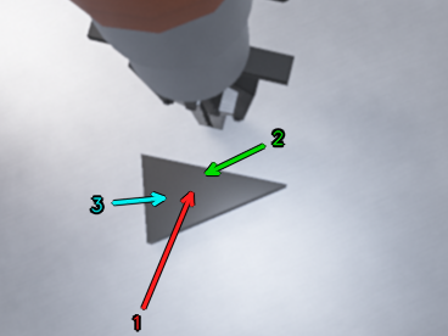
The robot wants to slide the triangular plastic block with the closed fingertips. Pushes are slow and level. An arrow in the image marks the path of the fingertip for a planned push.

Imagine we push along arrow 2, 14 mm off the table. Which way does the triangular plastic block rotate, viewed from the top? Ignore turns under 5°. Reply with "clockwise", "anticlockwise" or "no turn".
no turn
